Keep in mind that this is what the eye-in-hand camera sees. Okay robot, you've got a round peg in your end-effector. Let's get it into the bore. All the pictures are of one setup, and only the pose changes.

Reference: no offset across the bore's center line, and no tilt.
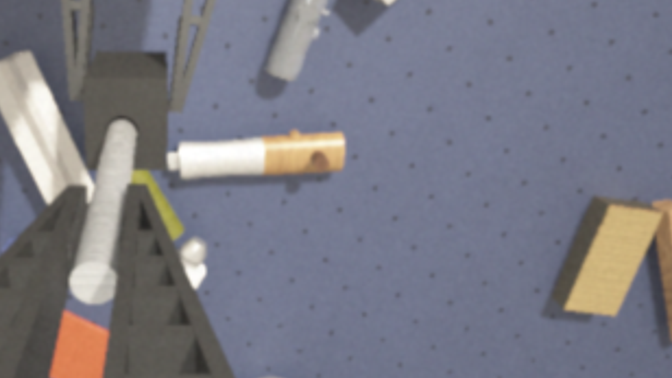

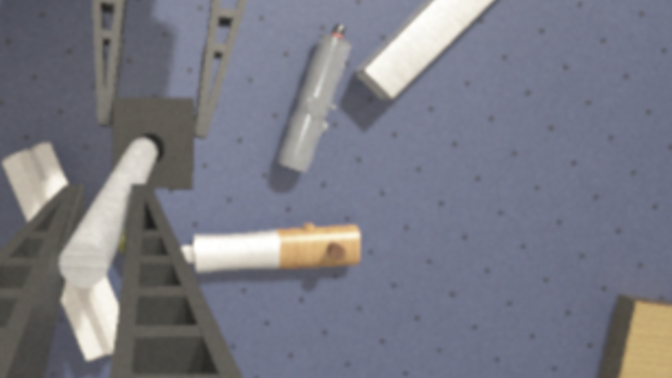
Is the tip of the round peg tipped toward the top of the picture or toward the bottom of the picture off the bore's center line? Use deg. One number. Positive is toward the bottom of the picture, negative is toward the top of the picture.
-8
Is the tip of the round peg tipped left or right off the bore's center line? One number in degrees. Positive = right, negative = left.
5
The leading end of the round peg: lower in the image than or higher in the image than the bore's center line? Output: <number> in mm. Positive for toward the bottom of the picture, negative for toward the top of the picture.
0.5
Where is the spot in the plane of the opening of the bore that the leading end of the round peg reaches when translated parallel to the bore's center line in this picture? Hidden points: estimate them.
(142,151)
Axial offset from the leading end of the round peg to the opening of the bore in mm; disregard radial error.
Hard to tell from nearly end-on: roughly 0 to 15 mm. A look from the side would help.

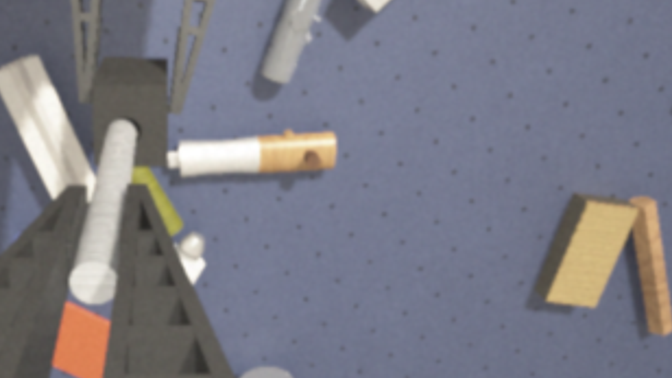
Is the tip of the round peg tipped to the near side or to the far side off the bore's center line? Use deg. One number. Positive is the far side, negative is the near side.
0
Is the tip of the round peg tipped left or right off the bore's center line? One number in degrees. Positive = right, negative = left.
0
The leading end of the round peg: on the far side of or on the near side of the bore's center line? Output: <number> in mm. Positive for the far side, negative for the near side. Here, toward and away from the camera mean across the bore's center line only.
-5.1
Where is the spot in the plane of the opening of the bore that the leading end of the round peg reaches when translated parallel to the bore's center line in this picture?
(125,114)
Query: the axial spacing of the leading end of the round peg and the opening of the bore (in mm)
18.1

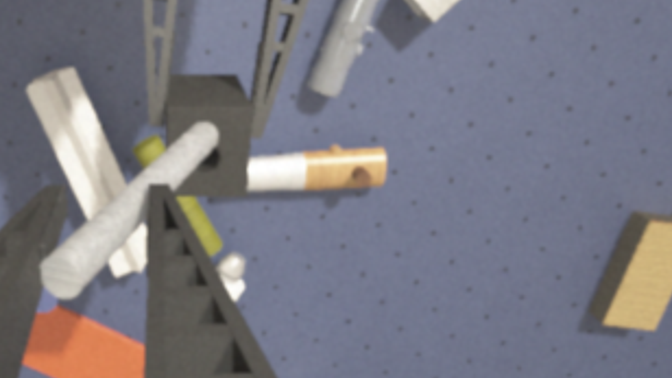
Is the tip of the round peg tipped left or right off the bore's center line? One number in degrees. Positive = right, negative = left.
21
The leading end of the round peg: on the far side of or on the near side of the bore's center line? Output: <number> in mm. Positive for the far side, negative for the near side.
-6.6
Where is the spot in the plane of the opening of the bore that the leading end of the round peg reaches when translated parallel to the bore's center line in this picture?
(203,134)
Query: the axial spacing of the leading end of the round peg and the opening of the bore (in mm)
1.5

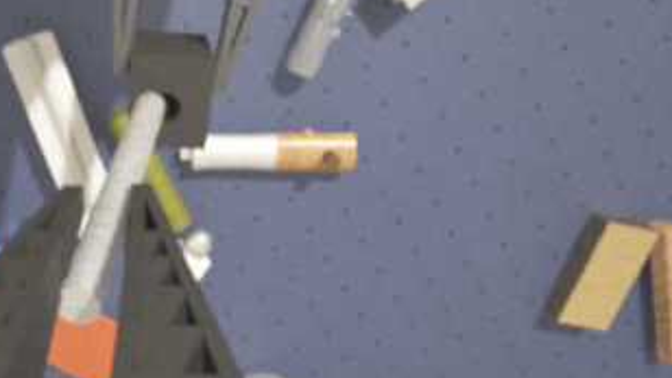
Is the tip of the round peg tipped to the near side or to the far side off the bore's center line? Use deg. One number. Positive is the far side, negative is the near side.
-10
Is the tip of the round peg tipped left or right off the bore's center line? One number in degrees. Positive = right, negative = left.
8
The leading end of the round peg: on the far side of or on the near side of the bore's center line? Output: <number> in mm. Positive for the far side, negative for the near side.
-2.0
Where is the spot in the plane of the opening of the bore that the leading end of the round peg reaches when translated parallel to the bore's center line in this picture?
(150,101)
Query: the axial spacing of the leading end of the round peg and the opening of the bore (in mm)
4.9

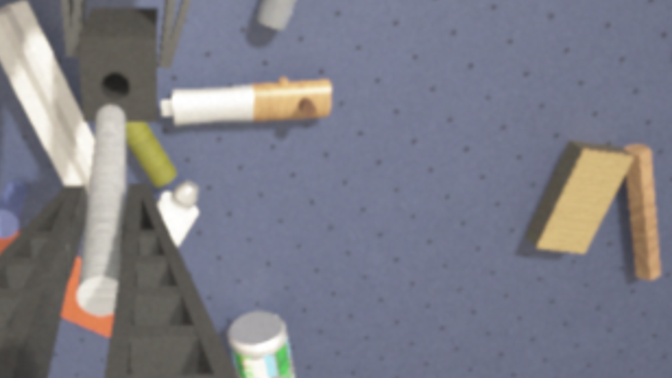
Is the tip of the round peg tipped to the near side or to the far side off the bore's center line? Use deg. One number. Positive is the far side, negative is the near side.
1
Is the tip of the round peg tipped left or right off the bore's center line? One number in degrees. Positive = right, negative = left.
-3
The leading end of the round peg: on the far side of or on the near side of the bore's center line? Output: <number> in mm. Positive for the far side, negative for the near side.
1.6
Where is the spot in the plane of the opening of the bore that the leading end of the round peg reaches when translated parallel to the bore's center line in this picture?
(115,93)
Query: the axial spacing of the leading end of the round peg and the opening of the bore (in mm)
19.5

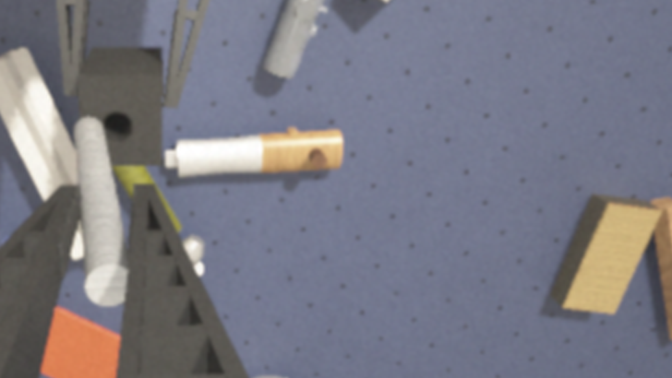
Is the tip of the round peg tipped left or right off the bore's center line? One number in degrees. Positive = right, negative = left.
-8
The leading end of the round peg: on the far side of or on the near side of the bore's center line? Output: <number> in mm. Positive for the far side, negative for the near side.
2.5
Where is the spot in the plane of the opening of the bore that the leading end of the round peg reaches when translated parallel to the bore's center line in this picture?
(89,129)
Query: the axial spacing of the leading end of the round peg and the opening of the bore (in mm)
1.2

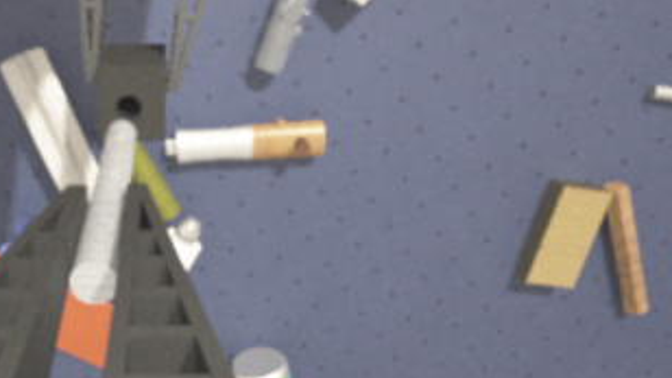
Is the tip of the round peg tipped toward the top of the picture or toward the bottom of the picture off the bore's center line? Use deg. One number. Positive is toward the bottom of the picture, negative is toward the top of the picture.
0
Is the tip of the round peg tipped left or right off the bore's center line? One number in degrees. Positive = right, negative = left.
0
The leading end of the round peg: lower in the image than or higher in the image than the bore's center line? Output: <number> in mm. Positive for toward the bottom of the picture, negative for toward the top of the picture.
-4.0
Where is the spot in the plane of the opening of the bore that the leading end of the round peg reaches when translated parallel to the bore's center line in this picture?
(128,96)
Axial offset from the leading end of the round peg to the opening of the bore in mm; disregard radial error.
Hard to tell at this size: roughly 33 to 54 mm. A closer look would settle it.
